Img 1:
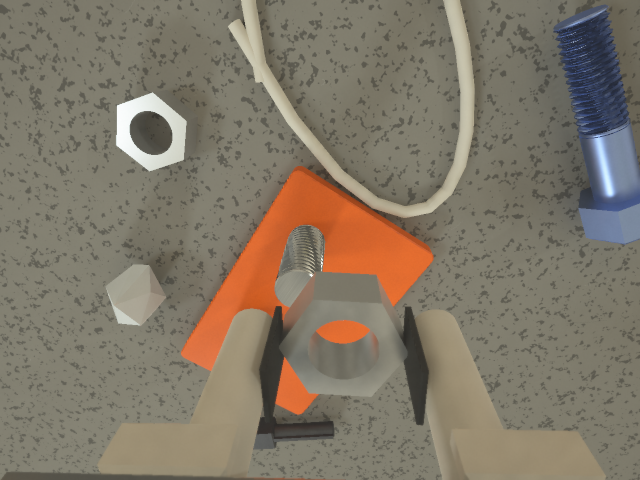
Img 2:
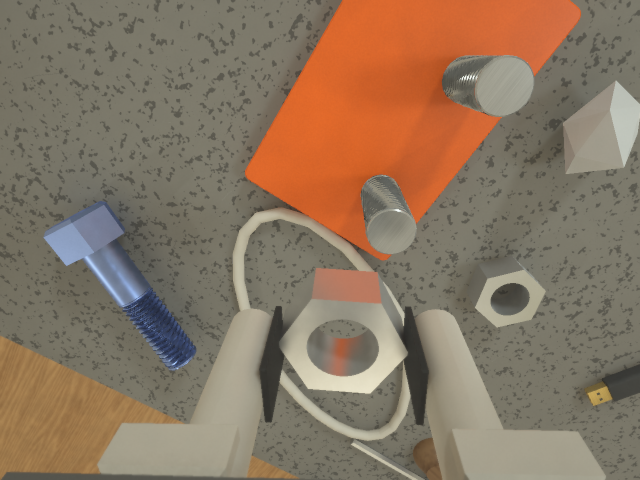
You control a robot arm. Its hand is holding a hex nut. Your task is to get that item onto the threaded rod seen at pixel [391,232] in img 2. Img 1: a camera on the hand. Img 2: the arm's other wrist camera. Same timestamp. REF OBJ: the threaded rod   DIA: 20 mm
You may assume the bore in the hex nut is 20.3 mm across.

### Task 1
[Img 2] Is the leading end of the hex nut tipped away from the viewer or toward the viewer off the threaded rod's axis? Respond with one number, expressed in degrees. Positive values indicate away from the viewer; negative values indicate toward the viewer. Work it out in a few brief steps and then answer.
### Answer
Leading end at (343, 313)
10 mm back along its center line: (342, 333)
If it were straight, that would be at (343, 332)
The difference has a component of 0.7 px away from the viewer
At about 2.79 px/mm, that's 0.7 / 2.79 = 0.3 mm
Its rear end leans asin(0.3 / 10) = 2° that way, so its leading end points toward the viewer
Answer: -2
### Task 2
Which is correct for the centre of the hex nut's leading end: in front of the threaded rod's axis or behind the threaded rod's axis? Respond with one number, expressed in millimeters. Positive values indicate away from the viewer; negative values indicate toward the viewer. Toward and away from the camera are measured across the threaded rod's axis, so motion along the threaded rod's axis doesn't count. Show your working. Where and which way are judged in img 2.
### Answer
Img 2: leading end at (343, 313), threaded rod at (391, 232)
Img 1: leading end at (342, 317), threaded rod at (297, 290)
Let g be the gap along the axis, d the offset away from img 2's camera, and s the offset to the right in img 2
s ≈ -20.3 mm
In img 2 it looks 20.5 mm out along the axis: 0.41 g + 0.9 d + 0.14 s = 20.5
In img 1 it looks 5.7 mm out along the axis: 0.52 g - 0.8 d + 0.29 s = 5.7
Solving: g = 36.6 mm, d = 9.3 mm
Answer: 9.3
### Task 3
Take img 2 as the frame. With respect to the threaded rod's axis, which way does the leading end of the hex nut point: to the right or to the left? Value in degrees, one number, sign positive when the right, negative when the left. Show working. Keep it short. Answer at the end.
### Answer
Leading end at (343, 313)
10 mm back along its center line: (342, 333)
If it were straight, that would be at (343, 332)
The difference has a component of 0.6 px to the left
At about 3.36 px/mm, that's 0.6 / 3.36 = 0.2 mm
Its rear end leans asin(0.2 / 10) = 1° that way, so its leading end points to the right
Answer: 1
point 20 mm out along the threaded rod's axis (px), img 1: (291, 318)
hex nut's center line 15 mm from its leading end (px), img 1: (343, 346)
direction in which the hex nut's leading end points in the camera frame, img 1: [0.03, -0.38, 0.93]
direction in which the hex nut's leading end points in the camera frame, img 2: [0.06, -0.43, 0.90]
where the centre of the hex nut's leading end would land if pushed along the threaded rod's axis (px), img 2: (342, 261)
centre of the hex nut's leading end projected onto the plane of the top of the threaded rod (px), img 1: (342, 264)
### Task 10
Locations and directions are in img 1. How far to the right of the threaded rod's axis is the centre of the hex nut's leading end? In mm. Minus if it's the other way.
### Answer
17.3
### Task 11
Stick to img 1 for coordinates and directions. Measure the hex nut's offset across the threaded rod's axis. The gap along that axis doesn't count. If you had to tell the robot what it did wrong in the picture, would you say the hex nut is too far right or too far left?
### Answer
I'd say it's too far right.
